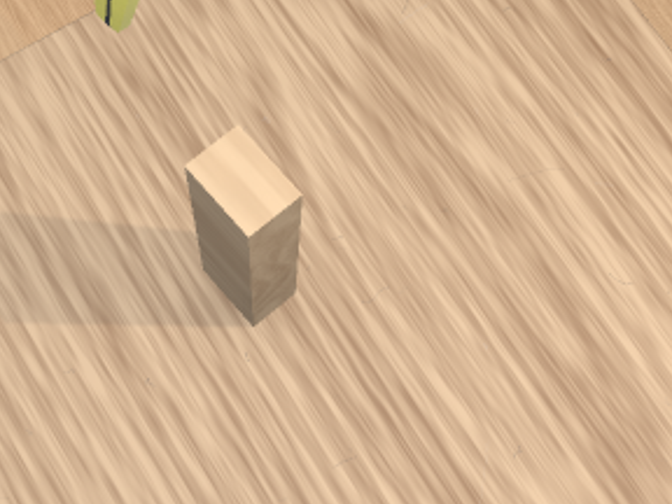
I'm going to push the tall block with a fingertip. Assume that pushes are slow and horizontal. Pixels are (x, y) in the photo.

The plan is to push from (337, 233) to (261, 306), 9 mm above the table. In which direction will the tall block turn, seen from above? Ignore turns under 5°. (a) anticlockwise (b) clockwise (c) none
b
